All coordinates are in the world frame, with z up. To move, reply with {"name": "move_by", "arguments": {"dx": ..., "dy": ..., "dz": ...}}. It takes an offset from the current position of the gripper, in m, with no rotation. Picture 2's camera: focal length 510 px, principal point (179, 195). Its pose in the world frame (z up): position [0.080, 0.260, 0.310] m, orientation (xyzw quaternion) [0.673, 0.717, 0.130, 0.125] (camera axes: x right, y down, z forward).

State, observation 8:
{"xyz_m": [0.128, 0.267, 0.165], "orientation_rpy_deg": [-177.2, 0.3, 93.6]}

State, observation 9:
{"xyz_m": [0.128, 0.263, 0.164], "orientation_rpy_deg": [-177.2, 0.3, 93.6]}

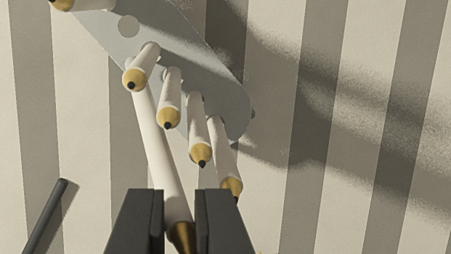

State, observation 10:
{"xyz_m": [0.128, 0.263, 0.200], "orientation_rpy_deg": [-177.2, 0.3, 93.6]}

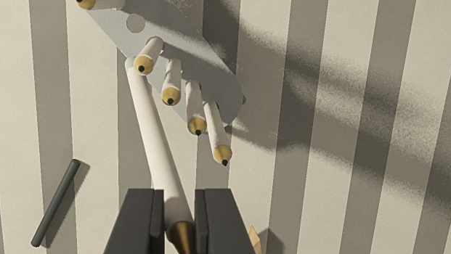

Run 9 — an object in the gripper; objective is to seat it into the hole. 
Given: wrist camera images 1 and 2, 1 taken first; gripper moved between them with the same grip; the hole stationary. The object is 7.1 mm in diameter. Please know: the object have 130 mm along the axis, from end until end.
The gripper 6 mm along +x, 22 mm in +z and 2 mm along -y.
{"name": "move_by", "arguments": {"dx": 0.006, "dy": -0.002, "dz": 0.022}}

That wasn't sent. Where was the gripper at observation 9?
[0.128, 0.263, 0.164]
